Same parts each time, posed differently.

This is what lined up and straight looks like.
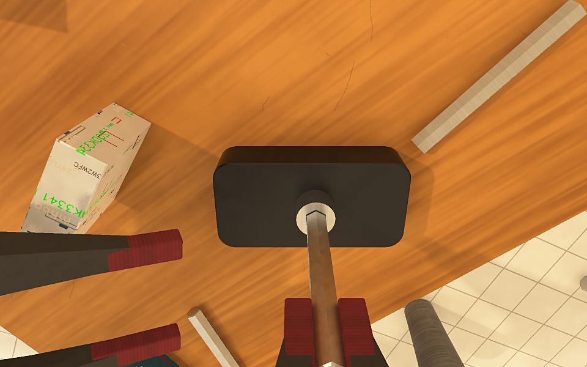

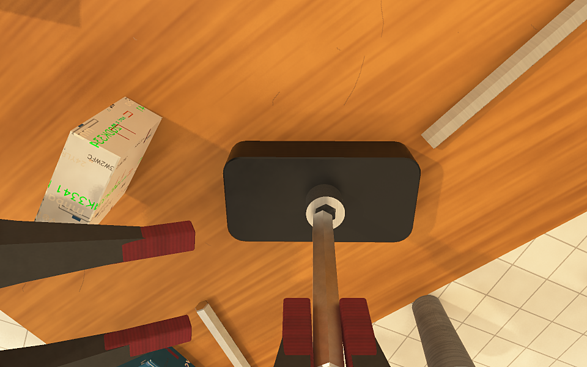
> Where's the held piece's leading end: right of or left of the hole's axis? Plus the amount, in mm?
1.6 mm left
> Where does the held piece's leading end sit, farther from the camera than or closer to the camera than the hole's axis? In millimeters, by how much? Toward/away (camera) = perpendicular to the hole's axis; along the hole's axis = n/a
1.3 mm farther
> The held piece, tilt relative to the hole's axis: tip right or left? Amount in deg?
2° right
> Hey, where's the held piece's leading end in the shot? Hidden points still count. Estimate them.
(322, 218)
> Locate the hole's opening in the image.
(325, 213)
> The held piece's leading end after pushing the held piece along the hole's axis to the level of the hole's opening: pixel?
(322, 216)

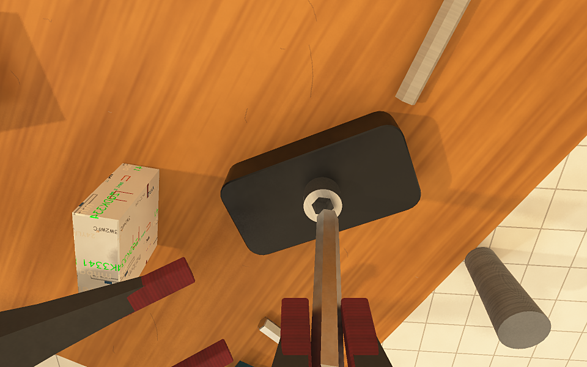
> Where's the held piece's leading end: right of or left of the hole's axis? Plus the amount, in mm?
1.9 mm right
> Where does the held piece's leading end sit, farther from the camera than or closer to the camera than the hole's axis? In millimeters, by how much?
2.8 mm farther
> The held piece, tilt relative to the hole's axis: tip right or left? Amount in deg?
3° right
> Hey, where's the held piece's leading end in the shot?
(327, 217)
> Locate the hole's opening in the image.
(322, 206)
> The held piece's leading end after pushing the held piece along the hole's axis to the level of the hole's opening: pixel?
(327, 211)

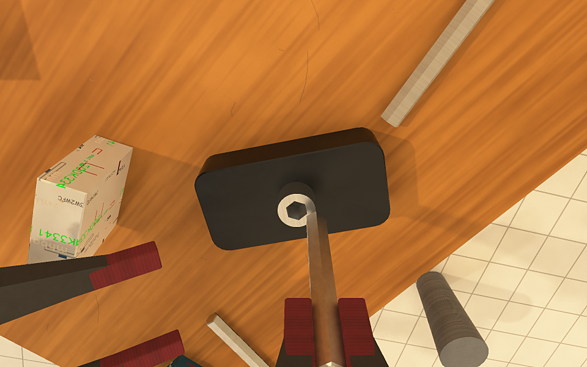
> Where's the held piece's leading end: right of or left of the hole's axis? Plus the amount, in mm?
8.5 mm right
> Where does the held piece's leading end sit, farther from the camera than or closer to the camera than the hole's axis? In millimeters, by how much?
1.8 mm farther
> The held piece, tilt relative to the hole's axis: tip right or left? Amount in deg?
0°
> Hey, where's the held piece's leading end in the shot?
(315, 219)
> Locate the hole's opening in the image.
(296, 210)
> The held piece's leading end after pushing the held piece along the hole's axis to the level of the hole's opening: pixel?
(315, 213)

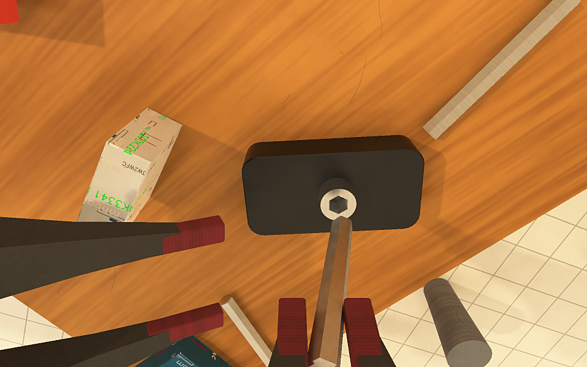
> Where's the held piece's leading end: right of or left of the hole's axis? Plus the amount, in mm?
0.0 mm
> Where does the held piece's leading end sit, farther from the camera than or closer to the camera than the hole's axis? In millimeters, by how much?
0.0 mm
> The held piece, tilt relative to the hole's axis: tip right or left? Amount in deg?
9° right
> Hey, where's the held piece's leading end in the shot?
(342, 224)
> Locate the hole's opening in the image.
(338, 204)
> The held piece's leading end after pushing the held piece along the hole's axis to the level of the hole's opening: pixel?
(338, 204)

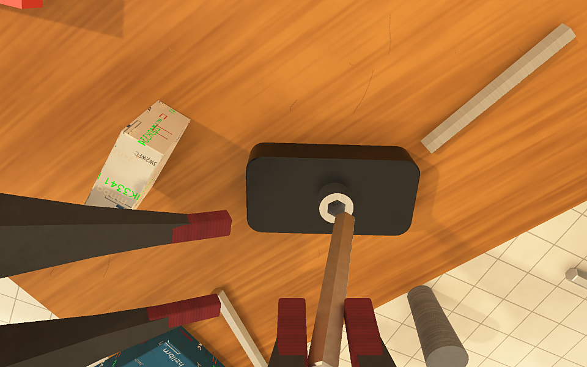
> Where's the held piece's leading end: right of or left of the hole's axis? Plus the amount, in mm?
2.9 mm right
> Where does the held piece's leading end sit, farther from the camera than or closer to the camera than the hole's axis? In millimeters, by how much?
8.1 mm closer
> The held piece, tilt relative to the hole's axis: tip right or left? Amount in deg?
11° right
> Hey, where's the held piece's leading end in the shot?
(345, 220)
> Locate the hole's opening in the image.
(336, 208)
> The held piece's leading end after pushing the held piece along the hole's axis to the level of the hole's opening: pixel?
(339, 193)

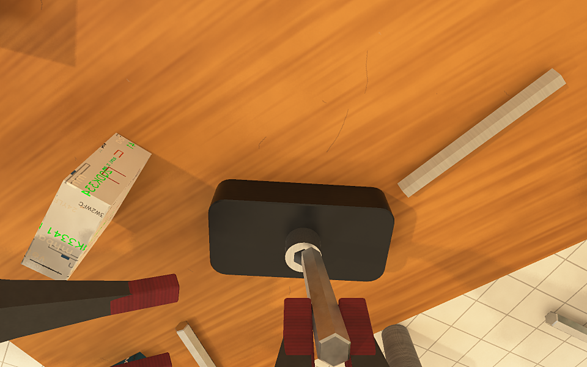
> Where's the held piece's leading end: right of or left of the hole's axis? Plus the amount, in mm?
3.4 mm right
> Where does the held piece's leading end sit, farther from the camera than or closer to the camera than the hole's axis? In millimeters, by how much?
5.1 mm closer
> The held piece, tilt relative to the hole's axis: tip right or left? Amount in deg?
3° left
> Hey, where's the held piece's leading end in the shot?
(310, 256)
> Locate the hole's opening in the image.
(303, 257)
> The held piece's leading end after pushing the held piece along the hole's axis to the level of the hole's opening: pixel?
(310, 248)

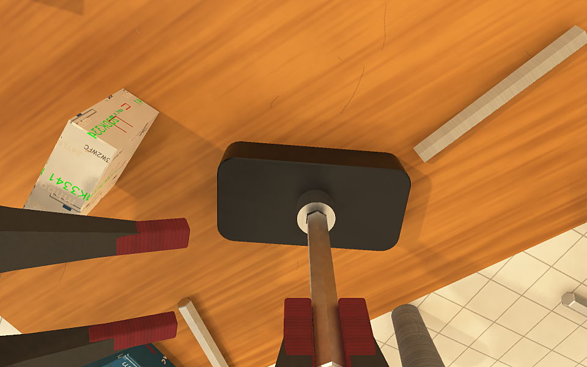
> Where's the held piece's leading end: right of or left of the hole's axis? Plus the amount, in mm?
0.2 mm right
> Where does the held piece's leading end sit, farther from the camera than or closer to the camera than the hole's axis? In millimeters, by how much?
1.5 mm closer
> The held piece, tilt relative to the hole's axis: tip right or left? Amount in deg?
0°
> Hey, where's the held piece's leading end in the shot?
(316, 220)
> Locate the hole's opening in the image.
(316, 219)
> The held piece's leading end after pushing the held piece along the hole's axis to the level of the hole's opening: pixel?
(316, 216)
